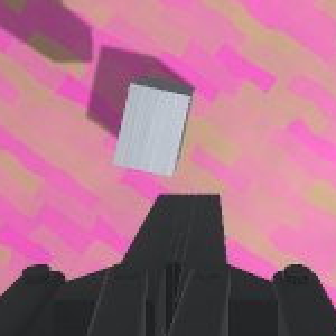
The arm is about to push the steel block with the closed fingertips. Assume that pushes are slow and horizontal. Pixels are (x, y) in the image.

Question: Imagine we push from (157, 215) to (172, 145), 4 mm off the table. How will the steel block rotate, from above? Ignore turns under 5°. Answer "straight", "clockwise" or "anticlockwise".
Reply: anticlockwise

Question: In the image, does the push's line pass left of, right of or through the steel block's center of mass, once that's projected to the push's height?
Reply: Right of it

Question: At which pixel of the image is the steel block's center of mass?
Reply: (156, 122)
